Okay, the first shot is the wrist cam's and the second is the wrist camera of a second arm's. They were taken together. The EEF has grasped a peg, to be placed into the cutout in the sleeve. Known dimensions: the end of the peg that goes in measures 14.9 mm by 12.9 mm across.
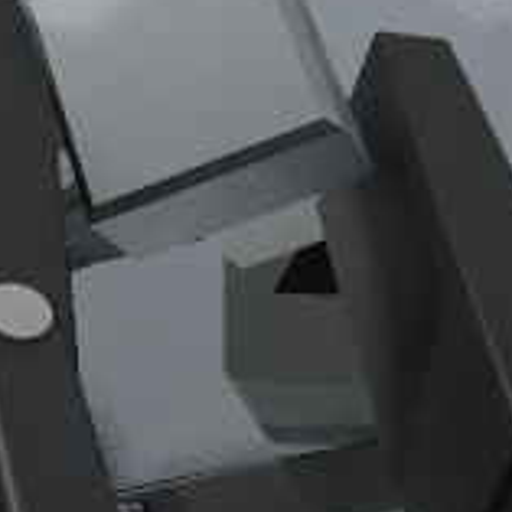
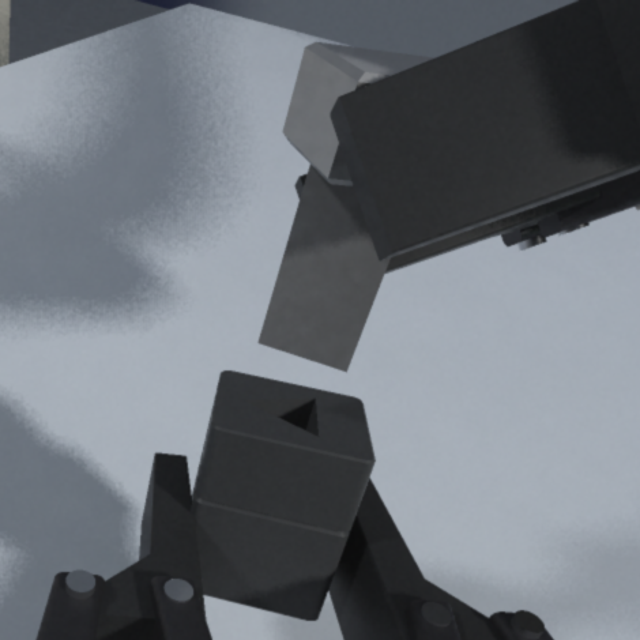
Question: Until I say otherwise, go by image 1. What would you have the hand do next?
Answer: Tilt the peg's back end 7 deg right, pivoting on its tip. Twist it 19 deg clockwise, as seen from its back end. Move the peg 3.2 mm right and 2.2 mm towards the camera. Then push it straight in.
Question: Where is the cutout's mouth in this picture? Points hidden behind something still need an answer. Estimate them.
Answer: (349, 250)
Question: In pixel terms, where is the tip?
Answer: (298, 200)
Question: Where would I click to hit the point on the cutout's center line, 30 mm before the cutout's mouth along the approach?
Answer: (324, 163)
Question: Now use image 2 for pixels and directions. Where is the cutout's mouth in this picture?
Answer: (292, 411)
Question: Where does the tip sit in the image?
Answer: (306, 346)
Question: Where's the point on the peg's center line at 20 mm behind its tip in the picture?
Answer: (344, 233)
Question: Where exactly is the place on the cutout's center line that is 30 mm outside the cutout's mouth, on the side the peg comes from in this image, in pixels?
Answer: (339, 248)
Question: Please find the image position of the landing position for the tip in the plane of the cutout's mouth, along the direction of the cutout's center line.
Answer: (285, 418)
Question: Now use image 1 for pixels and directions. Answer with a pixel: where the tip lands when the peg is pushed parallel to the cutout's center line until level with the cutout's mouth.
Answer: (312, 238)
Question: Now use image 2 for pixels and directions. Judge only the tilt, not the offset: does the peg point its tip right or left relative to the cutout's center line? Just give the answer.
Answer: Left
